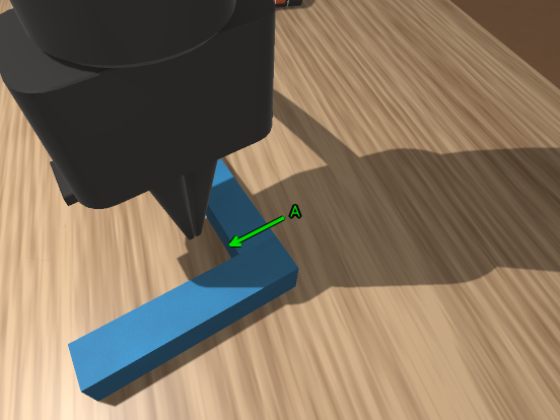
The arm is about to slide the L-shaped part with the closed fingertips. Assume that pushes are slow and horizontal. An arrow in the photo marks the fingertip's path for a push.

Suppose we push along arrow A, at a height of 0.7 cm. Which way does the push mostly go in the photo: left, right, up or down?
left

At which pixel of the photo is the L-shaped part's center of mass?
(206, 252)

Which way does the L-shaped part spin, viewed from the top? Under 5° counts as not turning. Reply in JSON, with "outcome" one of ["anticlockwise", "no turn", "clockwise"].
{"outcome": "no turn"}
